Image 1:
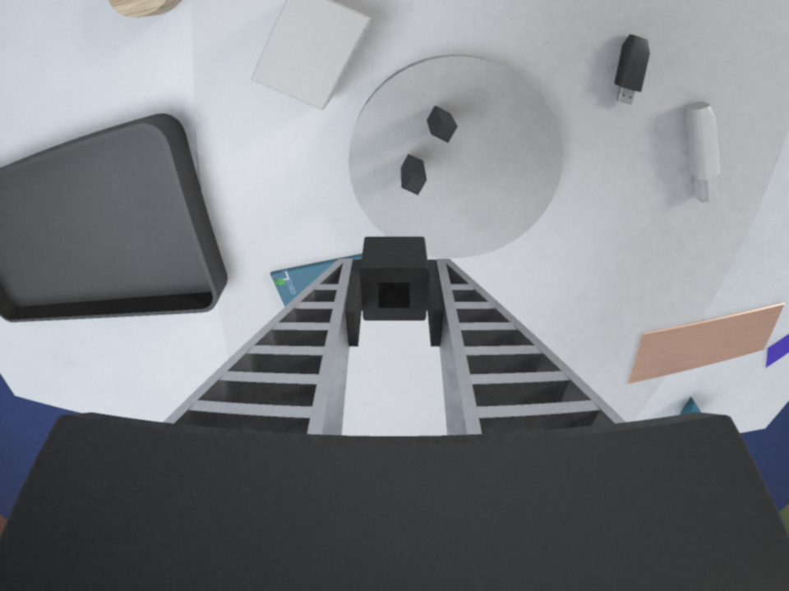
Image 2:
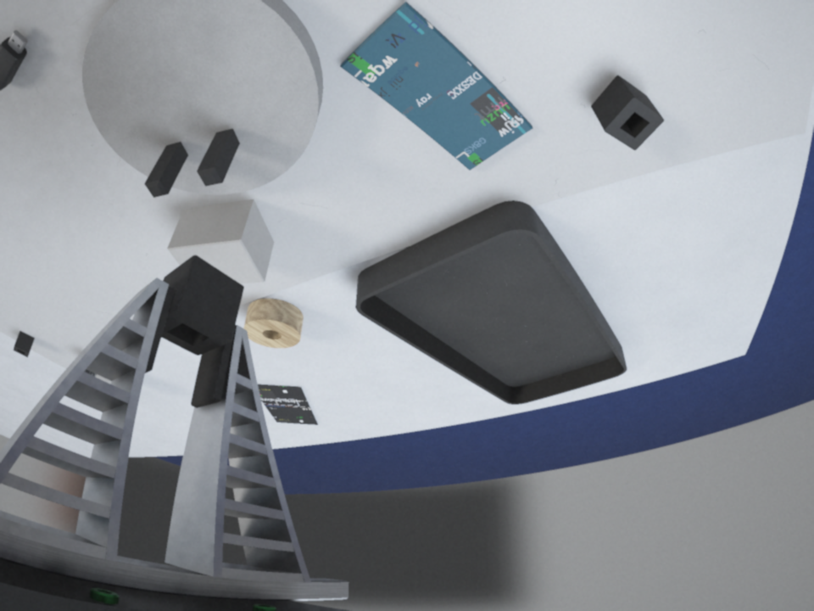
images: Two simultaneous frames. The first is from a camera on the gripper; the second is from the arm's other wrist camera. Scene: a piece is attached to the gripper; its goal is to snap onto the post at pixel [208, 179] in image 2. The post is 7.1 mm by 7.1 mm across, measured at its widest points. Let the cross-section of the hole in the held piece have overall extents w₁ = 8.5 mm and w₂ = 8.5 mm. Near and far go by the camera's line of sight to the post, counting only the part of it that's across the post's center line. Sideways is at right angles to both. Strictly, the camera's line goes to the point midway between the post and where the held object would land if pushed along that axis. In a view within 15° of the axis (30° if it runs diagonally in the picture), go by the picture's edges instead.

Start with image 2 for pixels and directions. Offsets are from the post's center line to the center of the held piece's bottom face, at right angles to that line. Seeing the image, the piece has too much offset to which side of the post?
The right
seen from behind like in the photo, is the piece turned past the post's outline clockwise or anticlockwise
anticlockwise
